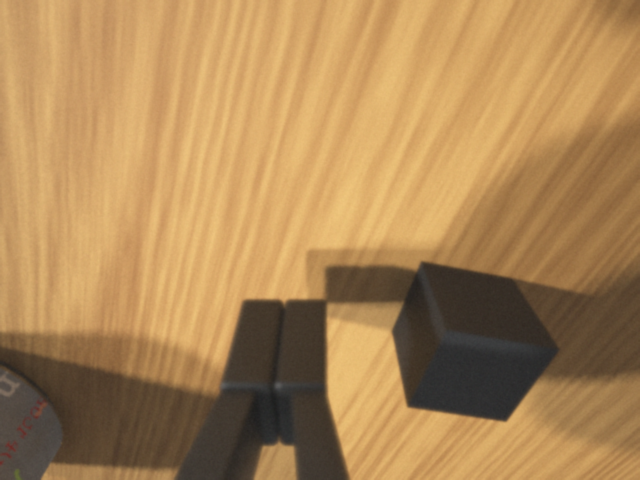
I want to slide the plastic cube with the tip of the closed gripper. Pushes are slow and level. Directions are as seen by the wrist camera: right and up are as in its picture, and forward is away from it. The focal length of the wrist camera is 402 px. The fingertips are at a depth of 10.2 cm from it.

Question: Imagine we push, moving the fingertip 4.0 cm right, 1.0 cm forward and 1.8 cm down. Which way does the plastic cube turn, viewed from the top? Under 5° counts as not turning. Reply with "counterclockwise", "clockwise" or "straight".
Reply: counterclockwise

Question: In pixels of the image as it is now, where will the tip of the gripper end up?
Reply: [434, 384]

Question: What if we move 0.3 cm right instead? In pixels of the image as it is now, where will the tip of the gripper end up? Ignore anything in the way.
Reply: [297, 328]

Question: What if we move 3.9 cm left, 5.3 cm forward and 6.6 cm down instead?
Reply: [194, 469]
